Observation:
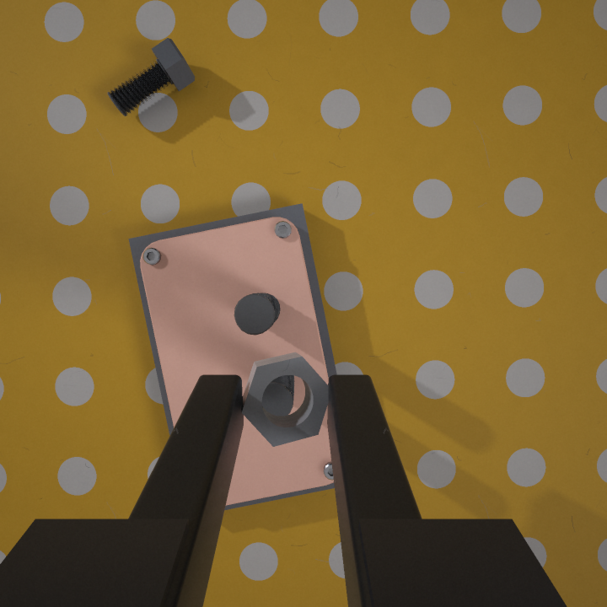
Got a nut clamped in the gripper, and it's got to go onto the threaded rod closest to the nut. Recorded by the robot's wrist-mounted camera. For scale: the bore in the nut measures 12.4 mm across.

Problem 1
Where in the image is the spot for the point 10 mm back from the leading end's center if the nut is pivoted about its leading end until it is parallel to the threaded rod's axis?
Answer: (280, 403)
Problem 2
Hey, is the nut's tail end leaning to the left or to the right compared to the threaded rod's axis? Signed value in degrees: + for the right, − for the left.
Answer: +9
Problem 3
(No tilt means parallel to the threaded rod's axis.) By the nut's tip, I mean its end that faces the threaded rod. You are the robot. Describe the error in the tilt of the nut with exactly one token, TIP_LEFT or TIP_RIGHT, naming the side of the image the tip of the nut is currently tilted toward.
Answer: TIP_LEFT
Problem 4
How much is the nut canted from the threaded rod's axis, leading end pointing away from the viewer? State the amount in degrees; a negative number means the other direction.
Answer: +5
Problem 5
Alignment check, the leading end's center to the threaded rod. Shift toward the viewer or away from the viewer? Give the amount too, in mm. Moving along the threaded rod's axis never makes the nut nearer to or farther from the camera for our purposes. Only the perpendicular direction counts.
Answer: Away, 6 mm
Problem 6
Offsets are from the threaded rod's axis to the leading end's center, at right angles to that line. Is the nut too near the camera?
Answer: Yes
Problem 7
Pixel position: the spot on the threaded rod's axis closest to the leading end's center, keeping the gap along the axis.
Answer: (270, 411)
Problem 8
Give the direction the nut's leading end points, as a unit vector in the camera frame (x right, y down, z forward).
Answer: [-0.17, 0.04, 0.98]
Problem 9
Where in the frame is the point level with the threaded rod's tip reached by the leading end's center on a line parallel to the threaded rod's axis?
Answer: (283, 384)
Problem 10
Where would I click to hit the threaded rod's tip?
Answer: (272, 402)
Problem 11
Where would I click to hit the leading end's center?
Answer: (282, 392)
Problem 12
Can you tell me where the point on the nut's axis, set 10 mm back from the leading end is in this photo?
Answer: (287, 400)
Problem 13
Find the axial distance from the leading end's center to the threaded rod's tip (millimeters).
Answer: 8 mm
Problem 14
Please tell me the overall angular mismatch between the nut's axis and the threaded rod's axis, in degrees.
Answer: 10 deg
